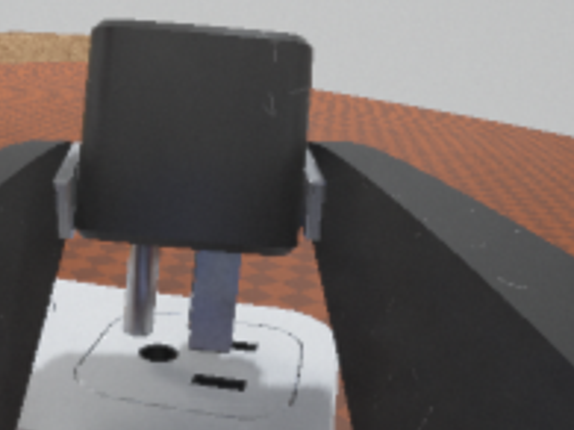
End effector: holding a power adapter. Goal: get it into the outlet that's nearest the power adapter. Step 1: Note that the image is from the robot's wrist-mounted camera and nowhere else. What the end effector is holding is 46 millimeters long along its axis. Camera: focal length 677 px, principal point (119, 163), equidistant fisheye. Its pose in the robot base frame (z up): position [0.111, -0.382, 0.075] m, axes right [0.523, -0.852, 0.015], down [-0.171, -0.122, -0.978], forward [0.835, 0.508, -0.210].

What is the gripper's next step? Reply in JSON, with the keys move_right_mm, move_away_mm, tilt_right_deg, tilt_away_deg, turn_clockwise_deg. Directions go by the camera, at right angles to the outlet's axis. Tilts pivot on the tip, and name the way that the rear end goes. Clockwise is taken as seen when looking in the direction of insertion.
{"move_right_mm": 3.3, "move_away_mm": -0.5, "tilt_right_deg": -3, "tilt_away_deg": -12, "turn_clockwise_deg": 13}
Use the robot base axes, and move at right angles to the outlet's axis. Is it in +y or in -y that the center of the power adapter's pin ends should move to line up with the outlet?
-y
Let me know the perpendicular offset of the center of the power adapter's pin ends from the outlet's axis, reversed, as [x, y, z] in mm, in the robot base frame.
[0.9, -3.2, 0.0]
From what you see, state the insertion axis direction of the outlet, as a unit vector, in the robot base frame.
[0.00, 0.00, -1.00]
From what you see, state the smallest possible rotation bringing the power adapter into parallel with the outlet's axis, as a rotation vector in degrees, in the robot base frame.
[3, -12, 0]
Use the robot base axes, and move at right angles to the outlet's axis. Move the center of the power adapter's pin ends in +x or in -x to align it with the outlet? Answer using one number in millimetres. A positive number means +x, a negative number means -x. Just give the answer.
0.9
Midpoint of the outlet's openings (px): (194, 358)
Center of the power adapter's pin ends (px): (174, 337)
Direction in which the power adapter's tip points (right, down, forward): [-0.09, 1.00, 0.00]
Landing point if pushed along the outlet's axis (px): (173, 355)
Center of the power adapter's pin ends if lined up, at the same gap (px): (195, 340)
